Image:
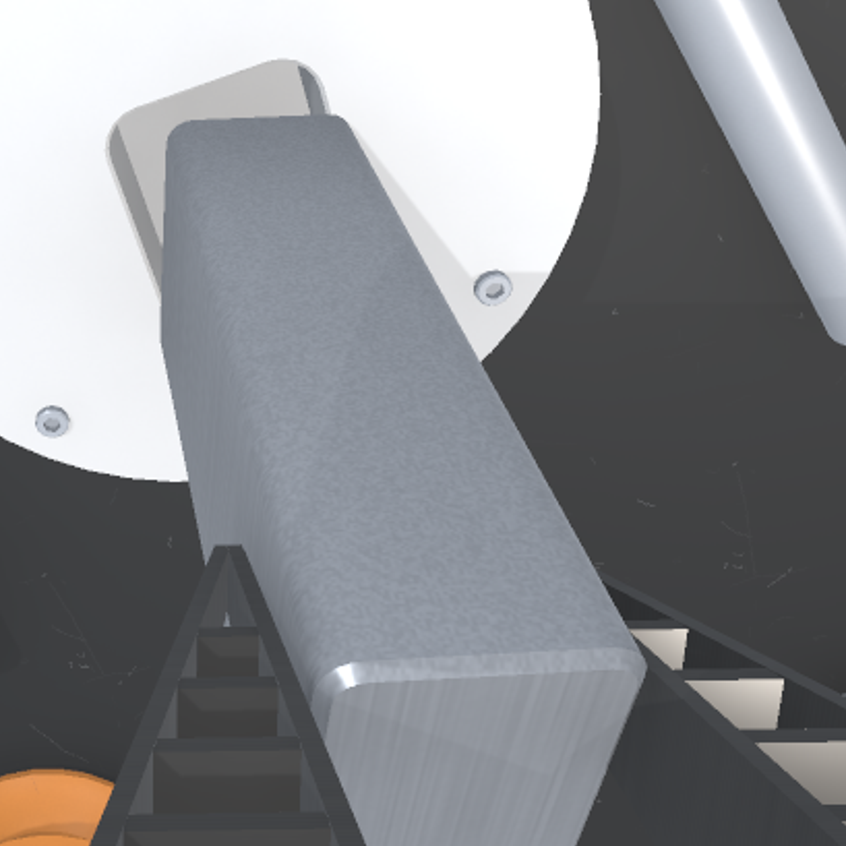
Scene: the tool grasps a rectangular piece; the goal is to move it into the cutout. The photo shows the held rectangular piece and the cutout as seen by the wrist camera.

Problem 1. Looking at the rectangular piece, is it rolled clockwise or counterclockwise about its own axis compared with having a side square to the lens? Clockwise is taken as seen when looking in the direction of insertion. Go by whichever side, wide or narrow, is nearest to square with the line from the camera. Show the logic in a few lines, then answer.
Across its tip, its midline runs from (169, 241) to (328, 234)
Square to the camera, that would run from (173, 264) to (326, 210)
So it's rolled about 20° clockwise
So: Clockwise
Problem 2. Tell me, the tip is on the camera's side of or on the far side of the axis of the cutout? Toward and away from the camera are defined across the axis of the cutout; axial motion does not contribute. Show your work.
Tip at (249, 238), cutout at (245, 225)
Gap along the axis ≈ 2.2 mm
Pushed straight in, it lands at (247, 231)
Its miss has a component of 7.0 px away from the camera
Scale that way ≈ 5.69 px/mm
Offset = 7.0 / 5.69 = 1.2 mm
So: Far side
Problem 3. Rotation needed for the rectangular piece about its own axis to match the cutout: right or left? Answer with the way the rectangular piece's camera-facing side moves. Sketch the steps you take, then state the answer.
Across its tip, its midline runs from (169, 241) to (328, 234)
Matched to the cutout, that would run from (173, 263) to (326, 212)
So it's rolled about 19° right
So: Left
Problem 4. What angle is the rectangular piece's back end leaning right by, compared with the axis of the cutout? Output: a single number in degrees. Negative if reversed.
1
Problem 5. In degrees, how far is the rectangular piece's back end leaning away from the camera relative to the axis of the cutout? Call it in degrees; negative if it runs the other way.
5
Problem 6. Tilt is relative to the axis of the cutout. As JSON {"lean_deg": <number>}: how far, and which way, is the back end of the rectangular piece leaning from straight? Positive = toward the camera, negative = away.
{"lean_deg": -5}
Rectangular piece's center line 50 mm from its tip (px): (320, 446)
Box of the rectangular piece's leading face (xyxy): [165, 117, 343, 344]
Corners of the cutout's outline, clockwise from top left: (97, 125), (310, 50), (380, 316), (190, 374)
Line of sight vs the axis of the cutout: 27°
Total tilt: 5°
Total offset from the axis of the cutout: 1.2 mm
